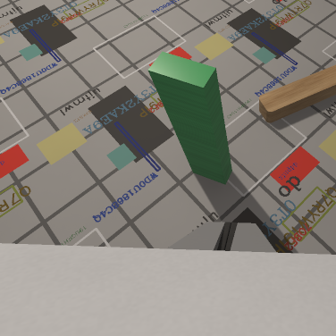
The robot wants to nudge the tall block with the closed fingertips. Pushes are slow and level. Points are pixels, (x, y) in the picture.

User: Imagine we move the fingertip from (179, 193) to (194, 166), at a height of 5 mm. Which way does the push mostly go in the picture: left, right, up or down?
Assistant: up

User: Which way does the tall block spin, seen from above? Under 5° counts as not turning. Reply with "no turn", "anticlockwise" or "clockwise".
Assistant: clockwise
